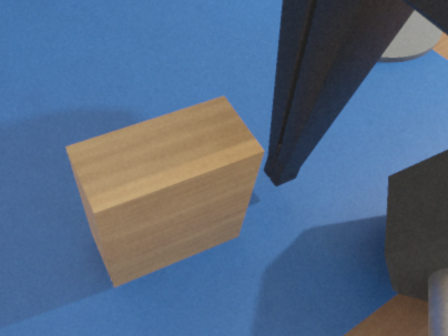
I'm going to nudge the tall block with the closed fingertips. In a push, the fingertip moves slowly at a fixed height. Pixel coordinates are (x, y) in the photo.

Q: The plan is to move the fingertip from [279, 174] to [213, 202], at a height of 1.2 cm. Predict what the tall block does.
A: It slides along with almost no turn.
